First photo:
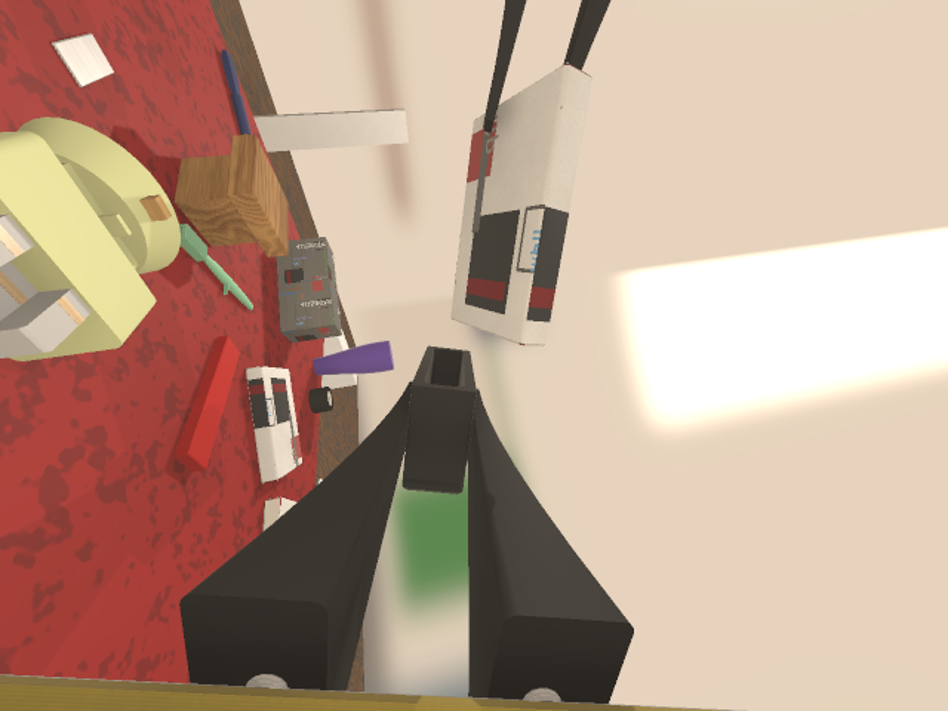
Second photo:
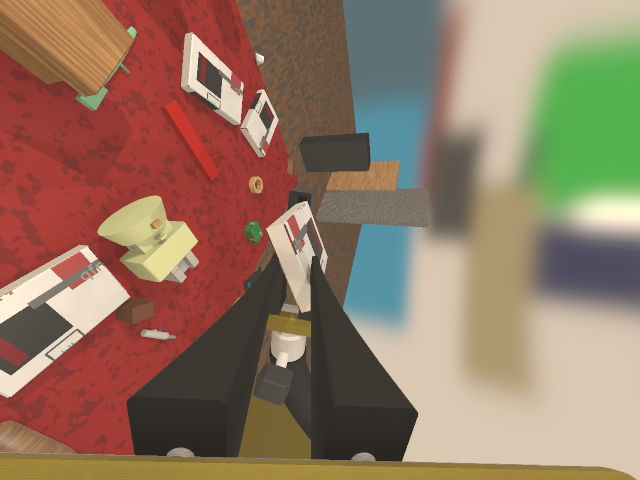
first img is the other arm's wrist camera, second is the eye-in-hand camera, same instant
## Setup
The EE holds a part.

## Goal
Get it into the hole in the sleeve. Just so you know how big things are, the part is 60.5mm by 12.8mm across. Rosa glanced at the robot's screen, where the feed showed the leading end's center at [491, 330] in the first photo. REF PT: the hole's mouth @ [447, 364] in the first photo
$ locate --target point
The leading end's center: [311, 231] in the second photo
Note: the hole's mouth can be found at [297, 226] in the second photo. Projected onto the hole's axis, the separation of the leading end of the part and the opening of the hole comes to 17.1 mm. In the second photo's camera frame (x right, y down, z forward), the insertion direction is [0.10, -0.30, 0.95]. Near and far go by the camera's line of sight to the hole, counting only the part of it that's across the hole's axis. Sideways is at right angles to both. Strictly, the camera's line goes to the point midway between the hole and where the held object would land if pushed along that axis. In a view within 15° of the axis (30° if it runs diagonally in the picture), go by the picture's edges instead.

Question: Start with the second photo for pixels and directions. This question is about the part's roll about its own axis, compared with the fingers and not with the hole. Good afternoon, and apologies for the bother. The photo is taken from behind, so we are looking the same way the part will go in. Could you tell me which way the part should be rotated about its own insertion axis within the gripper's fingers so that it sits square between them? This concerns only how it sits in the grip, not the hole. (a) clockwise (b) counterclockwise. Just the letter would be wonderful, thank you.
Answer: a
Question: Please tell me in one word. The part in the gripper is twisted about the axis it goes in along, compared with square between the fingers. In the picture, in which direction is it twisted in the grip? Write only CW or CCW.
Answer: CCW
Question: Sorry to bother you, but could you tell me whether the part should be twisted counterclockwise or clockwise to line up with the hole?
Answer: Clockwise
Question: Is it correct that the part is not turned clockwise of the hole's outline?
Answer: Yes
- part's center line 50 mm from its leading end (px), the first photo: [508, 211]
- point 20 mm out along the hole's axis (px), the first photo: [452, 319]
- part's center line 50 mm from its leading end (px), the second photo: [303, 249]
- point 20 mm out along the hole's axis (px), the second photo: [293, 231]
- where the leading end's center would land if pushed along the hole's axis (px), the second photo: [313, 227]
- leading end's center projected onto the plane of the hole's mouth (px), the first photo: [486, 368]
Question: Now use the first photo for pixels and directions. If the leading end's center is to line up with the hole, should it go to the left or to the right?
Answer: left
